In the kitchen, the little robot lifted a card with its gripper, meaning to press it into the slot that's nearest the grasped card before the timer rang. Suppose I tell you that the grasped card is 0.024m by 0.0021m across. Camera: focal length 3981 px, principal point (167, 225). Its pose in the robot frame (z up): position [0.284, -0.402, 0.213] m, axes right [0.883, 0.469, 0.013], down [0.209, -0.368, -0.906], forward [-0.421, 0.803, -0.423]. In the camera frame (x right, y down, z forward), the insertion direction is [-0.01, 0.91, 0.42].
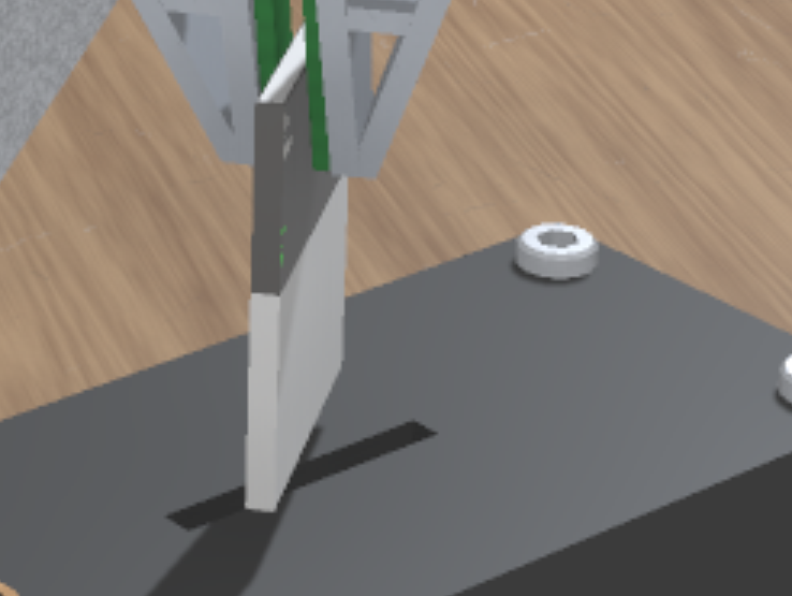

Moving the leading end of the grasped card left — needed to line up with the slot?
no

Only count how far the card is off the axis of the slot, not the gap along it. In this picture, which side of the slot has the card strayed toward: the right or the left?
It has strayed toward the left.

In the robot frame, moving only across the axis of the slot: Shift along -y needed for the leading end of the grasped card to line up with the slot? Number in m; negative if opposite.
-0.001

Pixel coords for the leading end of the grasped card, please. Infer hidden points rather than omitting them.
(295, 436)

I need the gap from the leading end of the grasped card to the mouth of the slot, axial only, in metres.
0.004 m

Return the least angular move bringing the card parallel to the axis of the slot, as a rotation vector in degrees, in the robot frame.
[0, 0, 0]

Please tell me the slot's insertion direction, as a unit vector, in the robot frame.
[0.00, 0.00, -1.00]

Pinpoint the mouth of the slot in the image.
(304, 474)

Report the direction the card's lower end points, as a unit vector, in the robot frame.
[0.00, 0.00, -1.00]

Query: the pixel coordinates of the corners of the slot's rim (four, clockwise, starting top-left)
(163, 516), (413, 420), (438, 433), (188, 531)

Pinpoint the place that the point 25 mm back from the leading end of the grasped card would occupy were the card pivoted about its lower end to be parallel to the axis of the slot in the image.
(304, 129)

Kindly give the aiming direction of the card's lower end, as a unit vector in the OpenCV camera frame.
[-0.01, 0.91, 0.42]

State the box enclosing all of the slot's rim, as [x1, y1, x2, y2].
[163, 420, 438, 531]

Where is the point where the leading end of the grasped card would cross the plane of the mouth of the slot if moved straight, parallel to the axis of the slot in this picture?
(294, 477)

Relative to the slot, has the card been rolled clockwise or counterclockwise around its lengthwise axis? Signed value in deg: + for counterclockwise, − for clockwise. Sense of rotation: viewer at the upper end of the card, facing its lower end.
37

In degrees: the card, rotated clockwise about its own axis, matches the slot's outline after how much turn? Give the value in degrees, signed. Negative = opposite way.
37
